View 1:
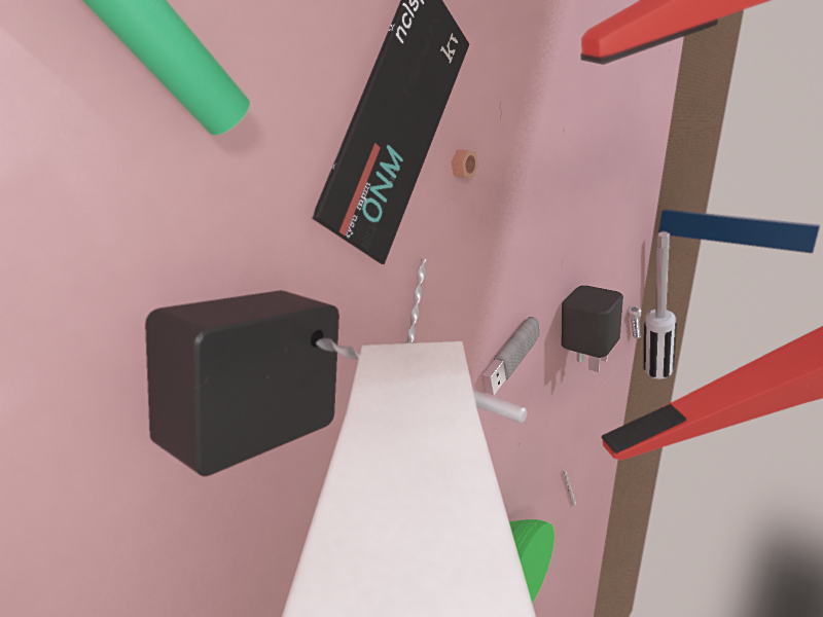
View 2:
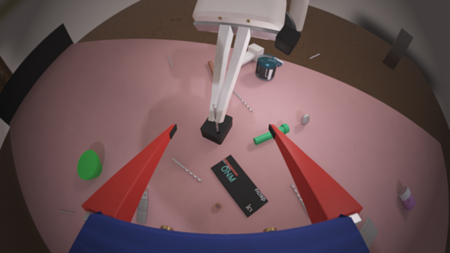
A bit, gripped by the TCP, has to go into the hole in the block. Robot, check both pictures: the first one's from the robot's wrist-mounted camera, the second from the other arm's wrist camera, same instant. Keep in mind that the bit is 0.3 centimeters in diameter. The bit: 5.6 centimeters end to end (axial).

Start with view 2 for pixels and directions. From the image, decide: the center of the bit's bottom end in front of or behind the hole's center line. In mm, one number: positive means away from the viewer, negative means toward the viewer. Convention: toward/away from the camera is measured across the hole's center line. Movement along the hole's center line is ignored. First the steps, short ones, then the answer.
View 2: leading end at (217,131), hole at (217,132)
View 1: leading end at (320,341), hole at (317,338)
Let g be the gap along the axis, d the offset away from view 2's camera, and s the offset to the right in view 2
s ≈ -0.4 mm
In view 2 it looks 0.8 mm out along the axis: 0.49 g + 0.87 d = 0.8
In view 1 it looks 0.9 mm out along the axis: 0.72 g - 0.35 d - 0.61 s = 0.9
Solving: g = 1.1 mm, d = 0.3 mm
Answer: 0.3

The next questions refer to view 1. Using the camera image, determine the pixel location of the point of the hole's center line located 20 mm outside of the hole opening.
(377,360)

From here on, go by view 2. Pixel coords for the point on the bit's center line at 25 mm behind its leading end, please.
(216,121)

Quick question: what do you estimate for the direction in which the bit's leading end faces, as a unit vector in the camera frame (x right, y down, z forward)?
[0.02, 0.52, 0.85]

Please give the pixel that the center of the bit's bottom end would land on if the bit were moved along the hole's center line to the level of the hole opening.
(217,132)

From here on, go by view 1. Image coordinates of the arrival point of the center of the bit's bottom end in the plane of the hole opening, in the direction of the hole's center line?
(317,340)
